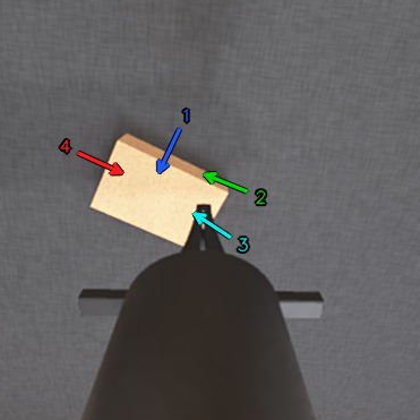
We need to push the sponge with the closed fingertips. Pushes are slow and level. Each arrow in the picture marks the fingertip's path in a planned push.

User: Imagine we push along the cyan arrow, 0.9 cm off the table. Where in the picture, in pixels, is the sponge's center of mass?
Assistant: (161, 193)

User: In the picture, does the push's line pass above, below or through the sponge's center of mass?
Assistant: Through it

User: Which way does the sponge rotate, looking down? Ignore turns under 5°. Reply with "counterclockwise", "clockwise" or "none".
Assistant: none
